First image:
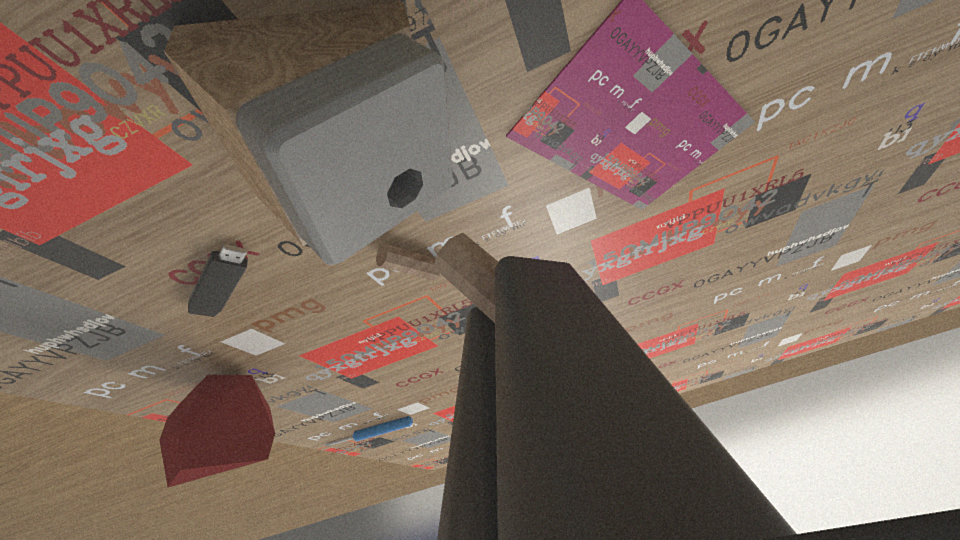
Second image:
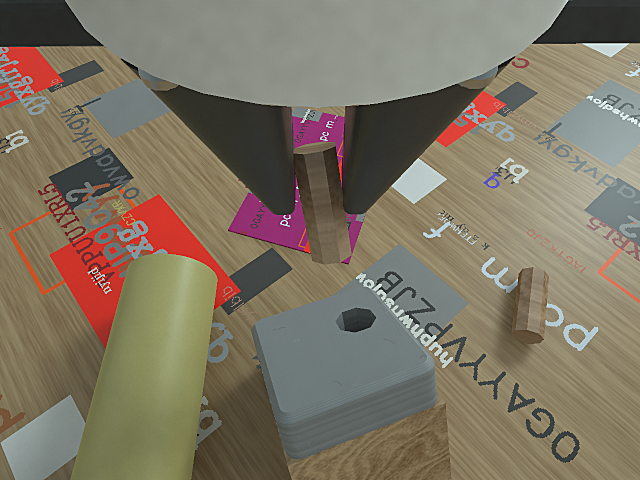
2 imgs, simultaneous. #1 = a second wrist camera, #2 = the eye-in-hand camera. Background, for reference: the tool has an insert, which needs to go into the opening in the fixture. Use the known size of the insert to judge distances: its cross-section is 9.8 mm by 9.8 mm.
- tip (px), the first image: (451, 252)
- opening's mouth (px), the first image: (405, 189)
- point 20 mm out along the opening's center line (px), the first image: (457, 230)
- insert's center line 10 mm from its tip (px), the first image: (484, 280)
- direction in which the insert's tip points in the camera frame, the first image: [-0.70, -0.60, 0.39]
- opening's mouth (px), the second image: (355, 319)
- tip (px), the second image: (331, 254)
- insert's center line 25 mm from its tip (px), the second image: (315, 156)
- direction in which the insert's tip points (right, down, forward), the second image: [0.16, 0.90, 0.41]
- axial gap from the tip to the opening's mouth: 27.1 mm
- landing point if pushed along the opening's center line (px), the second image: (348, 340)
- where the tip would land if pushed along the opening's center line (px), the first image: (377, 189)
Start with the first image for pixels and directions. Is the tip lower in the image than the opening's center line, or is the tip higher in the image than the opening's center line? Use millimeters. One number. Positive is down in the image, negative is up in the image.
+4.6
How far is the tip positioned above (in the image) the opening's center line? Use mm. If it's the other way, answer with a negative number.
-4.6
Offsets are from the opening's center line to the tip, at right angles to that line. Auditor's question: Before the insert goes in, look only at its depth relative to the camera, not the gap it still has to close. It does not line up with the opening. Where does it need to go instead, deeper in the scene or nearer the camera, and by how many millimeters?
Deeper in the scene, 8.2 mm
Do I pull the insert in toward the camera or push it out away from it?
Push it out away from the camera, 8.2 mm.
